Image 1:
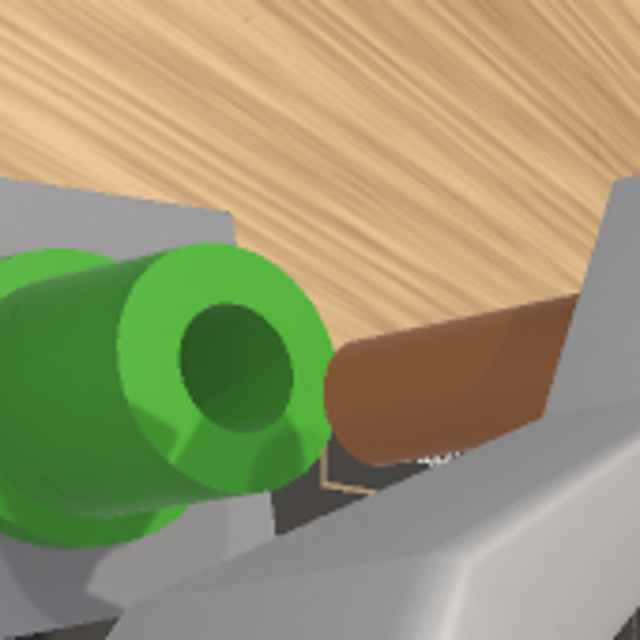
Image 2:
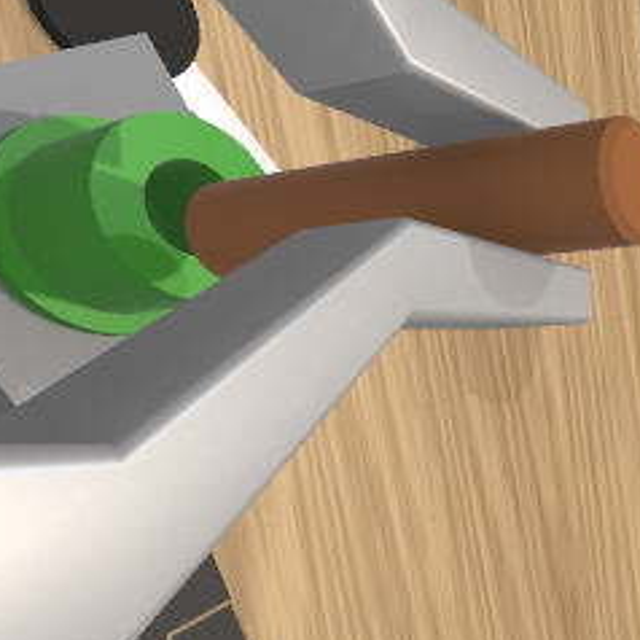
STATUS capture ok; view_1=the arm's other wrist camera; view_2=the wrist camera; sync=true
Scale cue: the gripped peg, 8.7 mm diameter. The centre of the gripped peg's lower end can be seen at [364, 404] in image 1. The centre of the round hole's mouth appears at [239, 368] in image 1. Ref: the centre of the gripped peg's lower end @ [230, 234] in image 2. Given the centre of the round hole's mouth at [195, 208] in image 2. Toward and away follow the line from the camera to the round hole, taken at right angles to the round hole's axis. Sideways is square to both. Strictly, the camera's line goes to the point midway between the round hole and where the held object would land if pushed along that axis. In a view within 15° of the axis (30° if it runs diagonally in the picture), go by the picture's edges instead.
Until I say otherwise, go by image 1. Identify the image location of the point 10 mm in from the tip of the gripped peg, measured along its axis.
[492, 379]

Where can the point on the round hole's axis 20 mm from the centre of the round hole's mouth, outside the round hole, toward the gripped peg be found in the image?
[485, 320]

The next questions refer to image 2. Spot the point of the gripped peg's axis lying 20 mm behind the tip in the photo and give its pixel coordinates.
[405, 211]

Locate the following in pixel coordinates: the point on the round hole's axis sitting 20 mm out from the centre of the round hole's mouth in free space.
[345, 174]

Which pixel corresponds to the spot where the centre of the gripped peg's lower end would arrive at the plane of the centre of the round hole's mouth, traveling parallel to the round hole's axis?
[174, 245]

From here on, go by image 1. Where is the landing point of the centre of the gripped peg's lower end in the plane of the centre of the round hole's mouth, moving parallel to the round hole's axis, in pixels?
[272, 421]

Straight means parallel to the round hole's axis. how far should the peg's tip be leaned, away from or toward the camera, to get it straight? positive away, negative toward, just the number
+2.9°

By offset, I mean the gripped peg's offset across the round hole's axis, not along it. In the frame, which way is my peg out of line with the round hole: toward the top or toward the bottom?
bottom

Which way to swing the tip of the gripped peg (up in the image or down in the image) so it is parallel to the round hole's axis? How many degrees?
Up, 0.8 deg

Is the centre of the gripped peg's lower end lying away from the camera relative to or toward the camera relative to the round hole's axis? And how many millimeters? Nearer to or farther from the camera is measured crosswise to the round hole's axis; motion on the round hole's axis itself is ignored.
Away, 1.6 mm

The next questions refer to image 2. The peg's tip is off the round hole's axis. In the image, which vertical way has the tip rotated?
Up

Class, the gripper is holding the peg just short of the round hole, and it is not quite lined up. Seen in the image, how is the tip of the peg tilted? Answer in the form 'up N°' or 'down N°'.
up 2.5°
